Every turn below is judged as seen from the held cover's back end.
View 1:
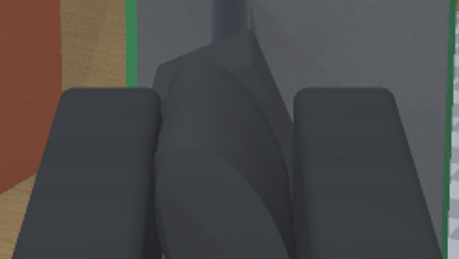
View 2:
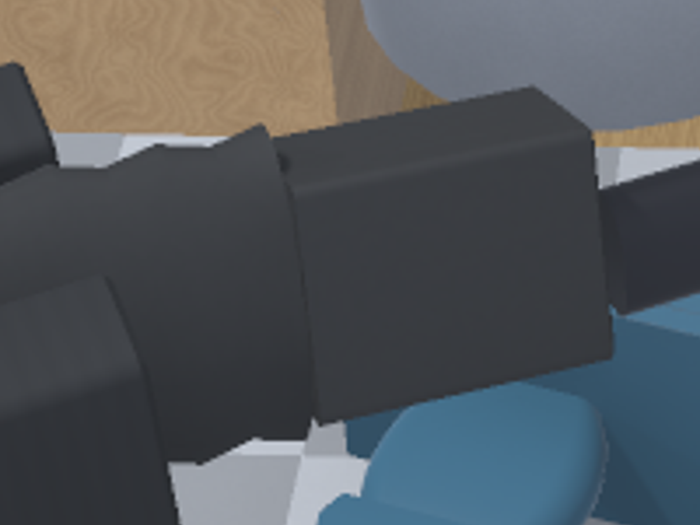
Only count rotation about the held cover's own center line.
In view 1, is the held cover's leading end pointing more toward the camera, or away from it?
Away
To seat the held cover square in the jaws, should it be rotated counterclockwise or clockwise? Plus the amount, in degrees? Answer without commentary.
Clockwise, 23°
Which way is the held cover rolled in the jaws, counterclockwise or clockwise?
Counterclockwise
